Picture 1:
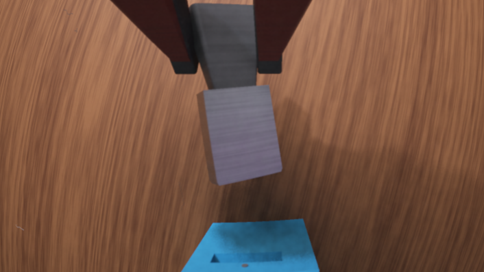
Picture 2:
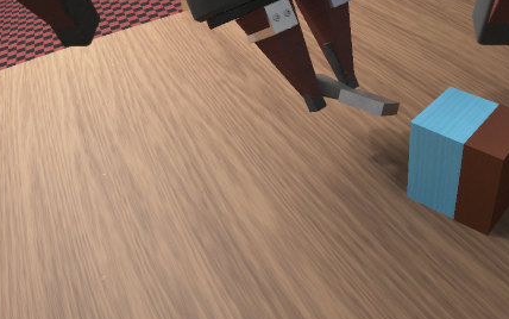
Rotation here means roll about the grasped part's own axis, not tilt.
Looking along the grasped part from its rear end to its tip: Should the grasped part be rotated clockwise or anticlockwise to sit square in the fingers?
Clockwise

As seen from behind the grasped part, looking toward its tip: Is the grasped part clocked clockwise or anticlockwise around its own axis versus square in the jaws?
Anticlockwise

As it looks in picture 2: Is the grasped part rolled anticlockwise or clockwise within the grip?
Clockwise

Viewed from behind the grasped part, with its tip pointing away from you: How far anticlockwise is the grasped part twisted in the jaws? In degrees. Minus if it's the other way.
29.6
